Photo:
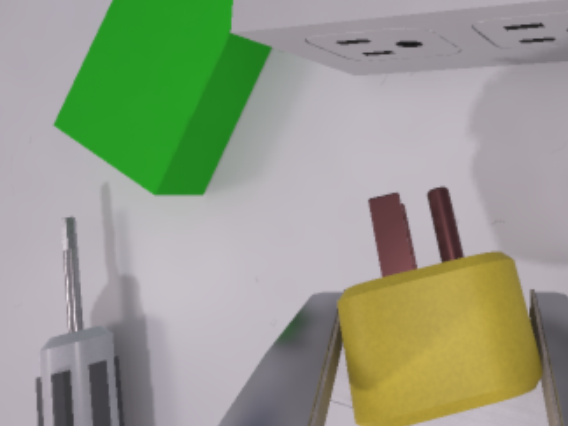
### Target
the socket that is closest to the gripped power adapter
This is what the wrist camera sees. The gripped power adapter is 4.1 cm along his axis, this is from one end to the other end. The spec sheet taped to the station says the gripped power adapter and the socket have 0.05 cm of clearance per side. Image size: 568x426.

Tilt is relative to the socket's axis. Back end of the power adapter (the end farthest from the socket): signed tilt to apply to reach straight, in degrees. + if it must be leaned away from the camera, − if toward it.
13°

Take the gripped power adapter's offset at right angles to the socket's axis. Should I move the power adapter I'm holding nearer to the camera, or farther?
I should move it farther.

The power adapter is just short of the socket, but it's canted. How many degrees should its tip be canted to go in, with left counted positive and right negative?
-12°

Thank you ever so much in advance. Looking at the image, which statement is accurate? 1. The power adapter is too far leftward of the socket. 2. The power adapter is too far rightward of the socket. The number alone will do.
2
